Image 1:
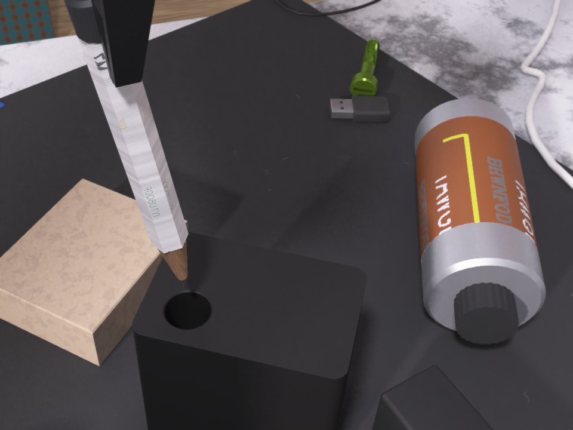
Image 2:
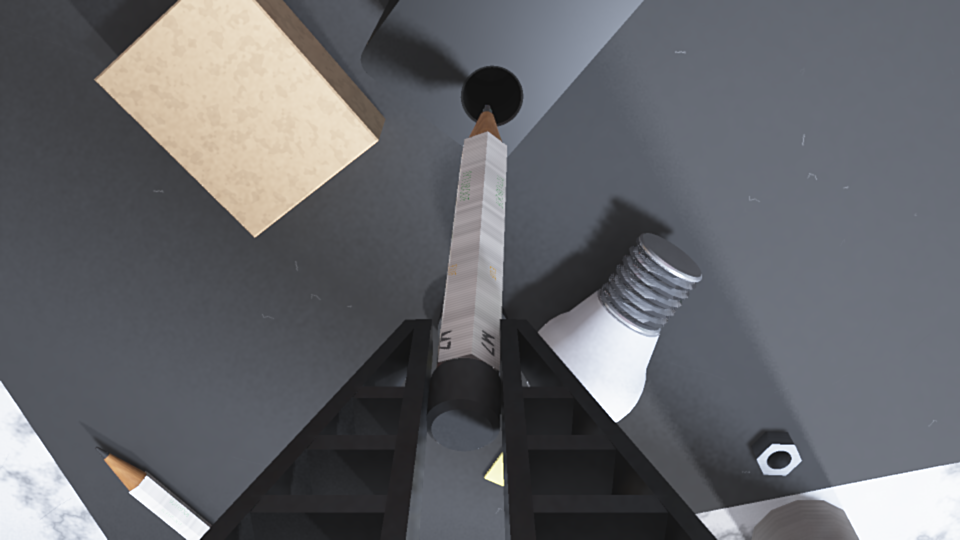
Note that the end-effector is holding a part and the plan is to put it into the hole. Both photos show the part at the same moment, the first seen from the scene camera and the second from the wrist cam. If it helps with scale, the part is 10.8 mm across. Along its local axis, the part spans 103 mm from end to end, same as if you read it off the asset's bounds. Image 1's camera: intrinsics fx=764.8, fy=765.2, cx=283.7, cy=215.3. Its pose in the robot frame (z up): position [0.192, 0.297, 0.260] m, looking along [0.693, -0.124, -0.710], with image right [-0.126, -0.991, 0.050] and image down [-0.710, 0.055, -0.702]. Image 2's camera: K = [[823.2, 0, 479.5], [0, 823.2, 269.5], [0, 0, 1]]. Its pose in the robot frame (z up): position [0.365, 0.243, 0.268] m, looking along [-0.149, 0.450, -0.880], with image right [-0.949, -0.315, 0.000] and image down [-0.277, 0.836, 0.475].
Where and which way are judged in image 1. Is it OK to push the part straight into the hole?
No. Swing the part's back end 9° right, pivoting on its leading end. Then slide it straight in.
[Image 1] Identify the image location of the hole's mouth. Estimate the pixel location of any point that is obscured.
(187, 309)
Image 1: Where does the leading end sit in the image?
(186, 287)
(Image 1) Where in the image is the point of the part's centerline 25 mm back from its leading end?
(168, 234)
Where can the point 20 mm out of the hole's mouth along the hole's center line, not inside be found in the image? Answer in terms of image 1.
(185, 268)
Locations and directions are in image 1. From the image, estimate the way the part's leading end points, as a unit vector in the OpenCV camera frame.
[0.11, 0.68, 0.73]
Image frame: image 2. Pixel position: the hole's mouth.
(492, 96)
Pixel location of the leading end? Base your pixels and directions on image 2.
(487, 106)
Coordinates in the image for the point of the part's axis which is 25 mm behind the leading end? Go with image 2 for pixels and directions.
(483, 158)
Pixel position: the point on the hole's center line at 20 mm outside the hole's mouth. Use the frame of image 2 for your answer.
(493, 121)
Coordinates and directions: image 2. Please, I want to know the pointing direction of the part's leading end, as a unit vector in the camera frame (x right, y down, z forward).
[0.04, -0.60, 0.80]
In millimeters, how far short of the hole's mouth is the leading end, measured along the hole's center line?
9.3 mm
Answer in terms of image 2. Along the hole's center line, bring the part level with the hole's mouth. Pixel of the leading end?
(487, 95)
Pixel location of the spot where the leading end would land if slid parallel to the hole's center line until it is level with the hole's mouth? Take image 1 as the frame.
(187, 306)
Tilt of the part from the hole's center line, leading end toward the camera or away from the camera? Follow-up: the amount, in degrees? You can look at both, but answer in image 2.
Toward, 9°
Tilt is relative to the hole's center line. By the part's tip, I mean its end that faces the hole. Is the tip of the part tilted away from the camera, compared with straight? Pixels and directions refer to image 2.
No
